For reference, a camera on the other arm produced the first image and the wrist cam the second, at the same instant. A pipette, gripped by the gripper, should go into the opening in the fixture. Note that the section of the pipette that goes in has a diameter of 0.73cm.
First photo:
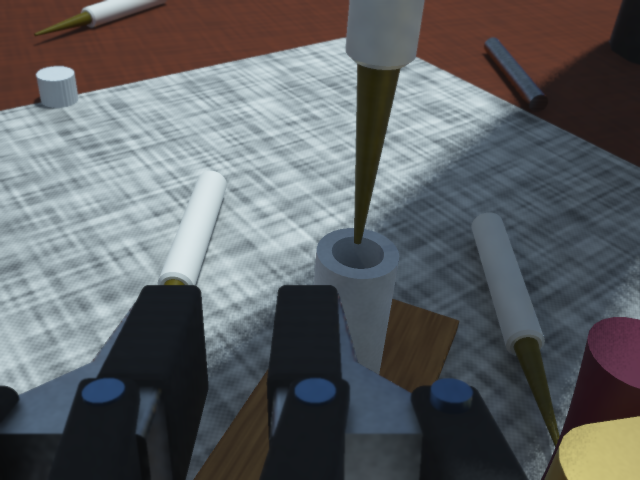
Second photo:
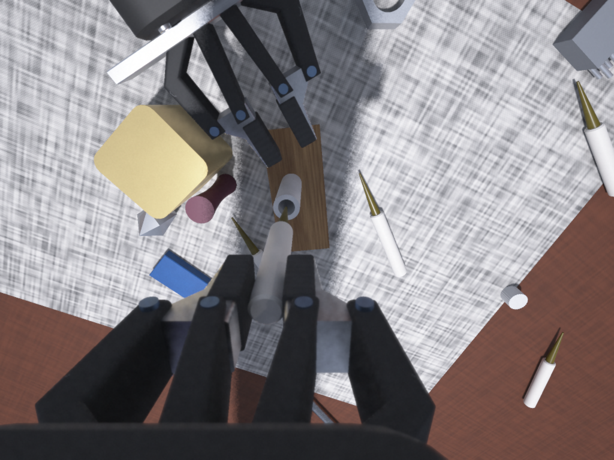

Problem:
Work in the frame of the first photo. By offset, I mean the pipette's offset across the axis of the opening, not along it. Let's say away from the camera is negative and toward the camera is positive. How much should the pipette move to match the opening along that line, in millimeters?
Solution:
-0.9 mm
